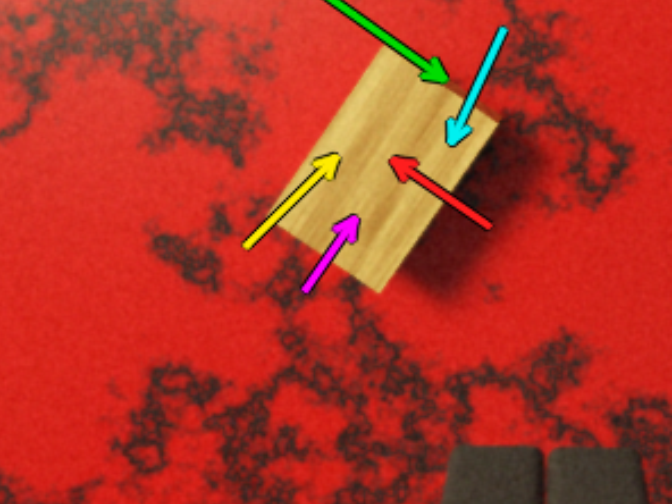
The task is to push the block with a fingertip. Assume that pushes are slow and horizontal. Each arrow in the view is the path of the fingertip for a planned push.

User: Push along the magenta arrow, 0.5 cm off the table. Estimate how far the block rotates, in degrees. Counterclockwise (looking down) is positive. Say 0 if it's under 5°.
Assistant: 0
